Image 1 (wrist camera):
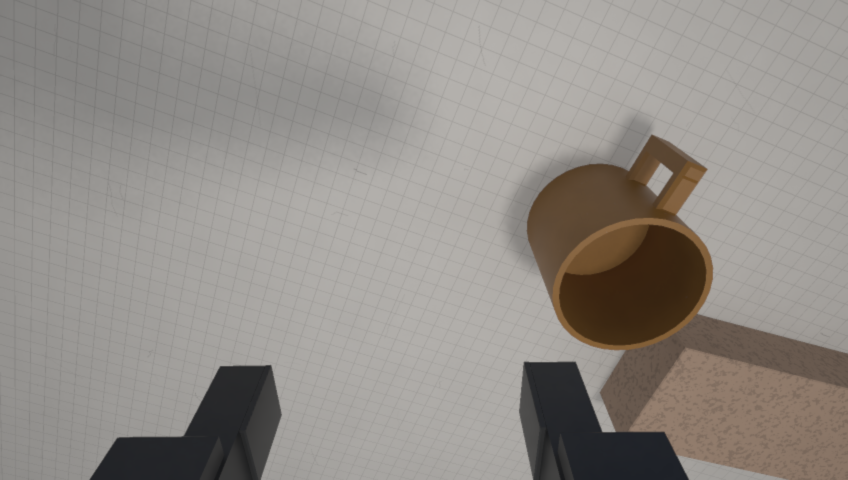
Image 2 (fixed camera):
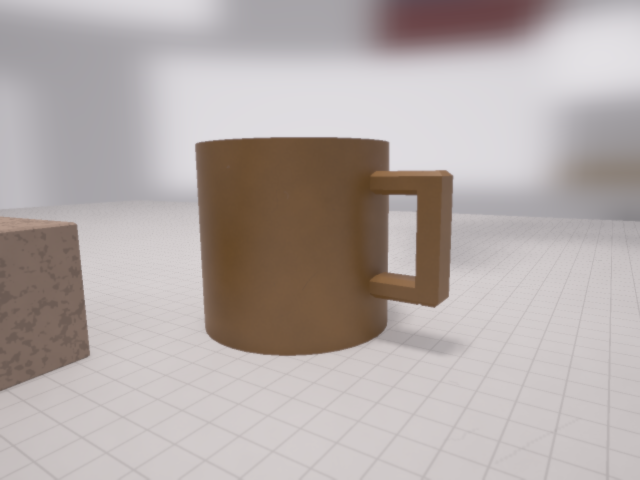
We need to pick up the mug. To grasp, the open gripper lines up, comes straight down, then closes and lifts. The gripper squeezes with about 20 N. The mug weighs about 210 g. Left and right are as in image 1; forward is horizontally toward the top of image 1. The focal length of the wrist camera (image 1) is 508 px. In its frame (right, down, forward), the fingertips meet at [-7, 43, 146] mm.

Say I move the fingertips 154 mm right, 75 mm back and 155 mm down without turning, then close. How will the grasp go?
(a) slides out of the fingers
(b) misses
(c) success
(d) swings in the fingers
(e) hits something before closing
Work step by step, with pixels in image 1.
Open fingertips: [604, 299] and [717, 298]
Their height above the table: 45 mm
Way in: a finger hits the mug at [618, 344].
Answer: e

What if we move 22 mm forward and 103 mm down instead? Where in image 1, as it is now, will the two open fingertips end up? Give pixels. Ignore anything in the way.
[330, 184] and [487, 182]
